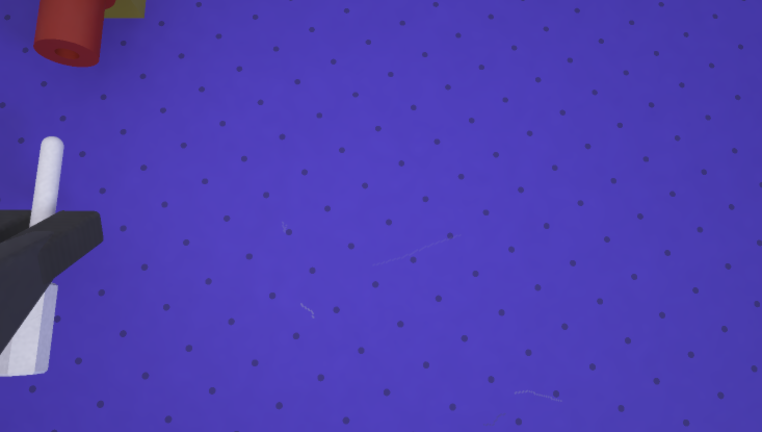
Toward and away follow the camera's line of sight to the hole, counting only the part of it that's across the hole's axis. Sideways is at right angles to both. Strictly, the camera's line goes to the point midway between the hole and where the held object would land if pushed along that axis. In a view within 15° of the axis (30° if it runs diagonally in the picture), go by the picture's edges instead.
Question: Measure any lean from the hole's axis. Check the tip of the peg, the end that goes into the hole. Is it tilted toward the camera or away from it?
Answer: Away from it
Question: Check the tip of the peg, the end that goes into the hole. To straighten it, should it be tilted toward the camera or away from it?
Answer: Toward the camera
